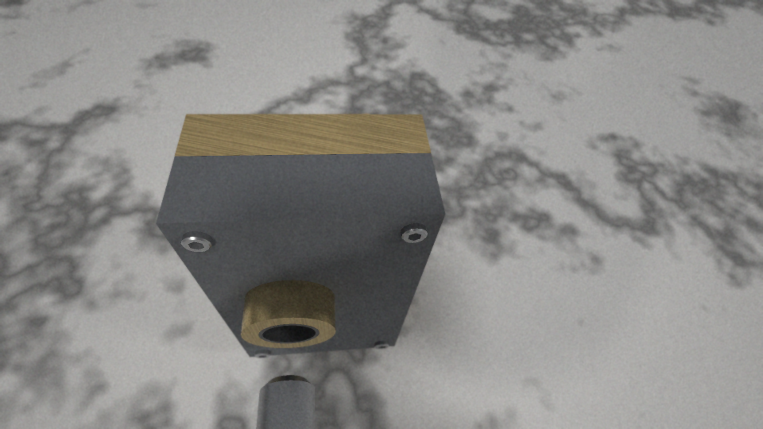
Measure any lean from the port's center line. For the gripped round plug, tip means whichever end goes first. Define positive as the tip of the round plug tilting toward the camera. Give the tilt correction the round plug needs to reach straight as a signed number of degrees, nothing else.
8
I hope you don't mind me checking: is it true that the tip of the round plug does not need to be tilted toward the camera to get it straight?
No
